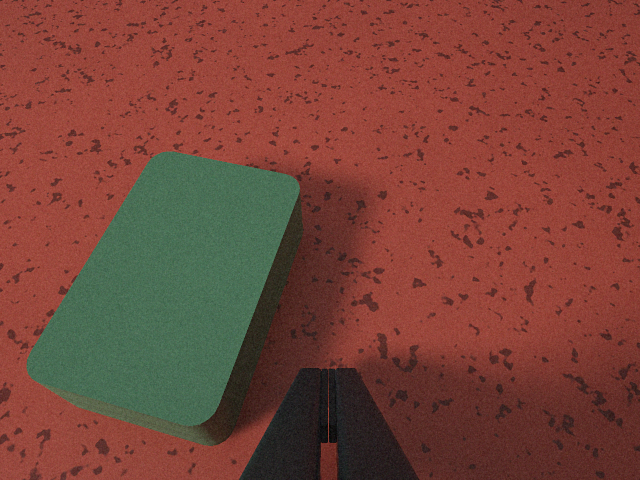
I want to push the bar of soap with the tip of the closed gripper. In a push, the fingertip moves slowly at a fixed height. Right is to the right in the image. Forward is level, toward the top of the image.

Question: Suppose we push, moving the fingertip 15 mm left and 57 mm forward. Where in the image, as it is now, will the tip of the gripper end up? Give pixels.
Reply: [283, 218]

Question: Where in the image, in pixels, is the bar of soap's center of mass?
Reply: [187, 284]

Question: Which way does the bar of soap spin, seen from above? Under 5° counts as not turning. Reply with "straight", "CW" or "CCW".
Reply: CCW
